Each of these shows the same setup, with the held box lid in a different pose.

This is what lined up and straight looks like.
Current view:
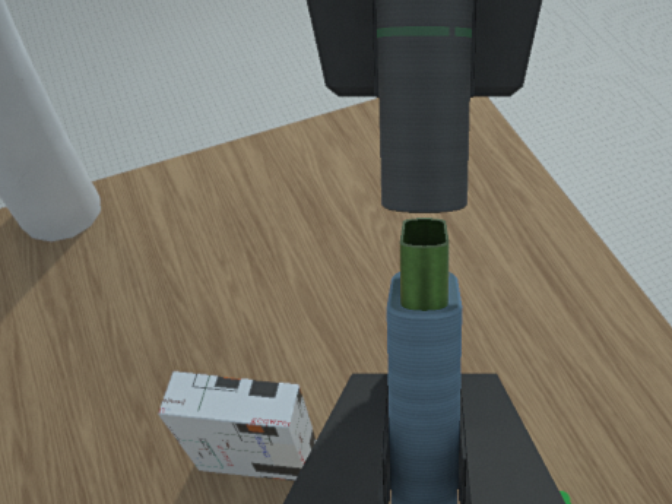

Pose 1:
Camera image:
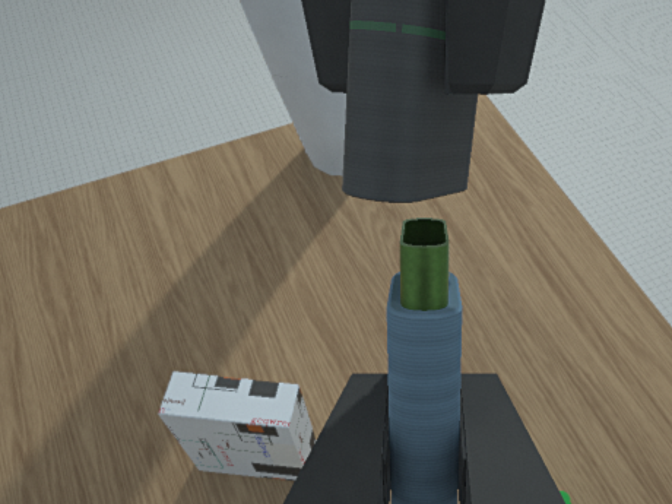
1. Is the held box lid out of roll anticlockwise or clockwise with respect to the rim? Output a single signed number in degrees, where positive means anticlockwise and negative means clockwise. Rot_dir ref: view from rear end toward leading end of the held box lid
-28

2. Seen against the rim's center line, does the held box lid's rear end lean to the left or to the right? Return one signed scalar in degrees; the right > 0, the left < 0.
6

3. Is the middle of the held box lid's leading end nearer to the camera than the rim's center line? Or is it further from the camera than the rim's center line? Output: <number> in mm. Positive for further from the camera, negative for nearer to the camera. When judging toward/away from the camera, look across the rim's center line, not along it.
3.8

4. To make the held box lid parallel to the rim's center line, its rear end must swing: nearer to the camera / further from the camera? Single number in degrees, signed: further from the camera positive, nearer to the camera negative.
0
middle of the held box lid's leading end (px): (408, 190)
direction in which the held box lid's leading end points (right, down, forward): [-0.10, 0.92, 0.38]

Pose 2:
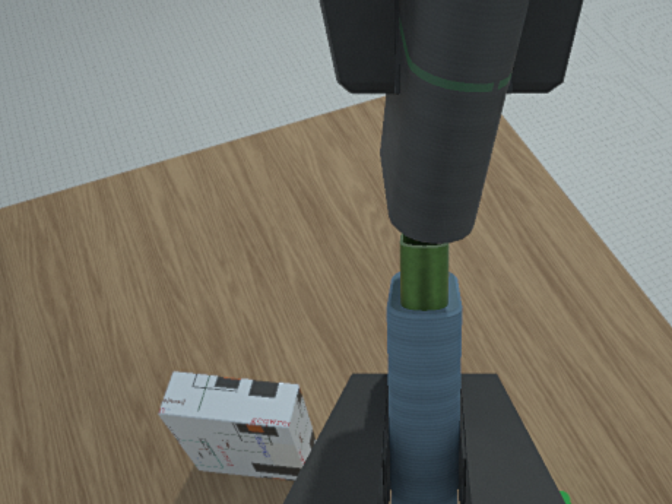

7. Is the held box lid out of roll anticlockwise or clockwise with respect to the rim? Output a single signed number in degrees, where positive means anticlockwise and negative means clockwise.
9

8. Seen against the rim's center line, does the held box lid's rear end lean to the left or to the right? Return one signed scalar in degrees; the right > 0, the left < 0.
8

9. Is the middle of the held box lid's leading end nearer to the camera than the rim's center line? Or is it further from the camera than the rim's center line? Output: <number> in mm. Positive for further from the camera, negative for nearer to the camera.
-2.6

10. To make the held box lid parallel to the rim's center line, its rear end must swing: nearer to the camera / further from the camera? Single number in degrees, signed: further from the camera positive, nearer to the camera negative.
25
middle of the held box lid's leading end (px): (424, 187)
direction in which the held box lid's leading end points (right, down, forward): [-0.14, 0.67, 0.73]

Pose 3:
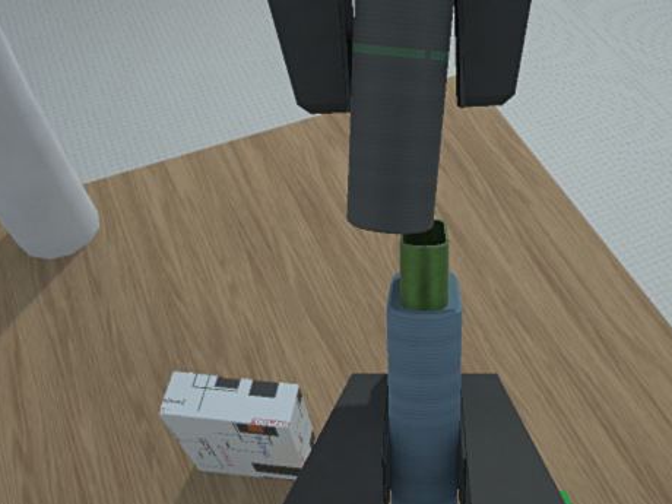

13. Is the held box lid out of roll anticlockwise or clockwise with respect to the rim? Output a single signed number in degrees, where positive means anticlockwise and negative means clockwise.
0

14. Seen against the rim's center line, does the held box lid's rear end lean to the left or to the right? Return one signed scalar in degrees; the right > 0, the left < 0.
5

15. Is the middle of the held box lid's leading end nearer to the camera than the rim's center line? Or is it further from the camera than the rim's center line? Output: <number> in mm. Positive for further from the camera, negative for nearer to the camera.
-1.8

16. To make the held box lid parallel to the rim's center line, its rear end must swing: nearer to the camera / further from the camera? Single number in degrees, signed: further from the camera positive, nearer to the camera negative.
3
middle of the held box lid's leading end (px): (392, 210)
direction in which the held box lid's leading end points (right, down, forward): [-0.09, 0.90, 0.43]

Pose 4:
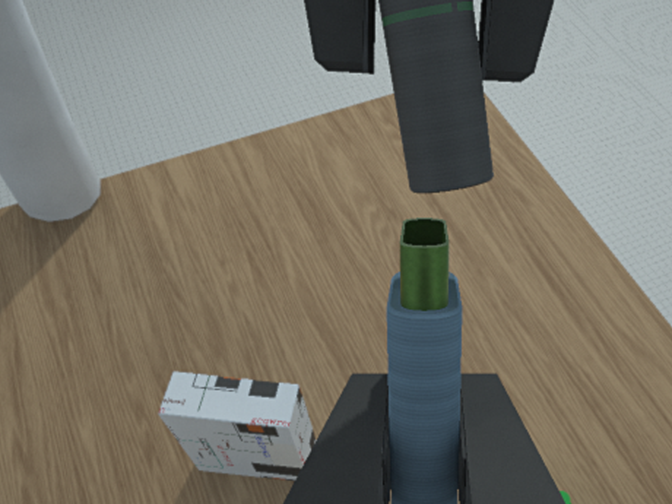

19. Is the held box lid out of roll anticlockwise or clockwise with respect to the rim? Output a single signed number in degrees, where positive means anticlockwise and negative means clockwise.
0

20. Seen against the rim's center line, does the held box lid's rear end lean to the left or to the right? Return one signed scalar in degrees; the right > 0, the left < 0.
-9

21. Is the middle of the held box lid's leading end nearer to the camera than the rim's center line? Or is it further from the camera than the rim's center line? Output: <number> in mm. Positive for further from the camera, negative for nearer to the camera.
2.6

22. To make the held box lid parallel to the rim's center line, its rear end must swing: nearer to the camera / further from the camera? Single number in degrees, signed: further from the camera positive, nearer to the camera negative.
0
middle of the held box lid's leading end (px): (450, 177)
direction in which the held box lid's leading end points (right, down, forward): [0.16, 0.91, 0.38]

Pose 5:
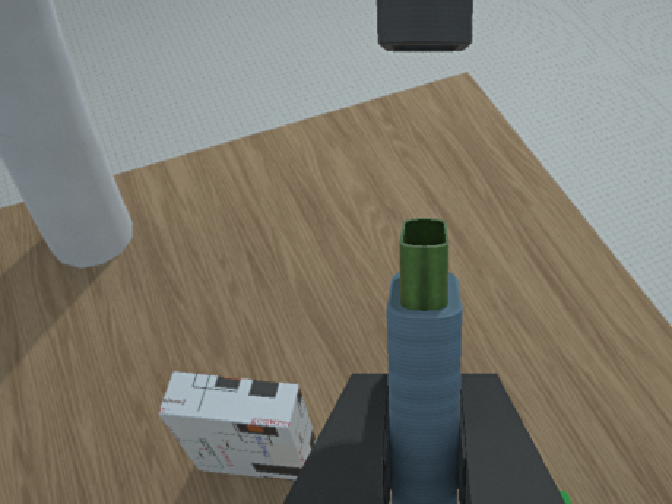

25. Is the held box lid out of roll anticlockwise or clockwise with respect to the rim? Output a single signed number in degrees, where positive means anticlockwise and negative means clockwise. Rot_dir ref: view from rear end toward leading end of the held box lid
0

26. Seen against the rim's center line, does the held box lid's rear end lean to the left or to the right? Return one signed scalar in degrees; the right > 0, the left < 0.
0

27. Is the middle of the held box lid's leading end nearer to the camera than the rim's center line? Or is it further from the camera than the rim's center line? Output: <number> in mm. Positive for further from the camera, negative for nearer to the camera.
-0.7

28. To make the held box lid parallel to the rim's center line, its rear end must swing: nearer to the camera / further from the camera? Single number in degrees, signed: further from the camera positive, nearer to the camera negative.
0
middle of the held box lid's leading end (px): (424, 48)
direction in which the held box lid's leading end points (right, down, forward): [0.00, 0.92, 0.38]

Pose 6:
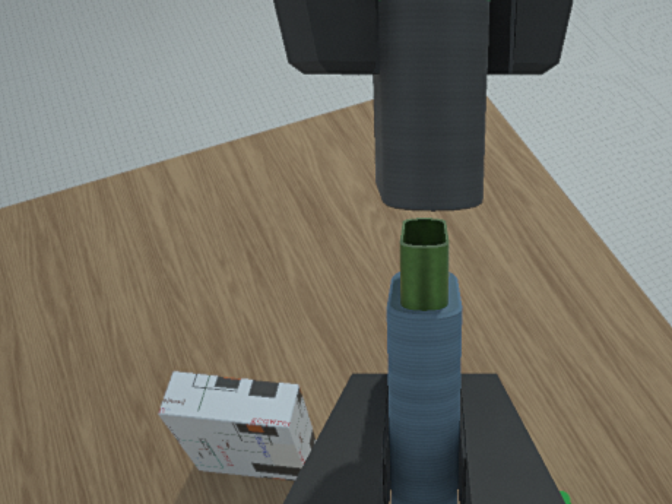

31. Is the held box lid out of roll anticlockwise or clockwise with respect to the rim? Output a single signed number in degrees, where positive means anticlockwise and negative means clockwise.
7

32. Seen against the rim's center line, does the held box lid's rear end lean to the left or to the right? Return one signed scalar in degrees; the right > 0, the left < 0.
0

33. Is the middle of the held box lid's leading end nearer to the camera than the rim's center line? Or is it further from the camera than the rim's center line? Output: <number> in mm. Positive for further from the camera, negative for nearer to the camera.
-14.1

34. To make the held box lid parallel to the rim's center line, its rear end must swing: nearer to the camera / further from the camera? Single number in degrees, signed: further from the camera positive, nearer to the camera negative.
0
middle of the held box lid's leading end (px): (425, 193)
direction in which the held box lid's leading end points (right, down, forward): [0.00, 0.92, 0.38]

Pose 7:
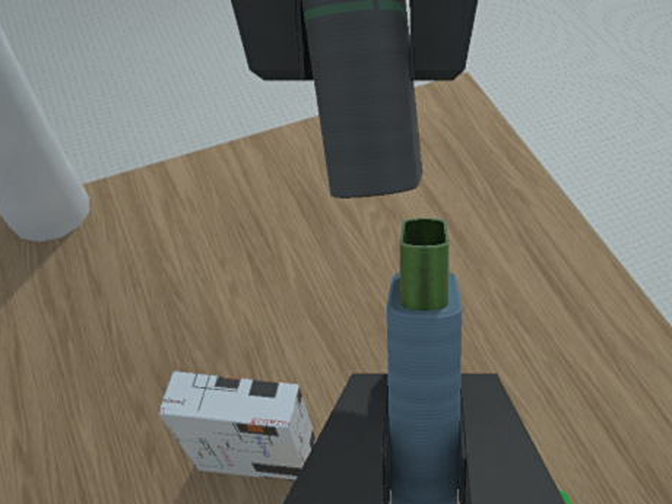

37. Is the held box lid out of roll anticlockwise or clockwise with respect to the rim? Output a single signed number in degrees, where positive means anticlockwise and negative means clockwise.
-2

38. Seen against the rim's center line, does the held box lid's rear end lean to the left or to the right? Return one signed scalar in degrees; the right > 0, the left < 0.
-6

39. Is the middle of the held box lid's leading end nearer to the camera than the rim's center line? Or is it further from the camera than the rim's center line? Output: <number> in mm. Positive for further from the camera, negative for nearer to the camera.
-2.2

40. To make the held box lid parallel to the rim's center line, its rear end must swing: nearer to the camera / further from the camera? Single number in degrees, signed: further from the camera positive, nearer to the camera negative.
-2
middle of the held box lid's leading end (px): (380, 185)
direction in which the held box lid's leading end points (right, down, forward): [0.10, 0.93, 0.35]
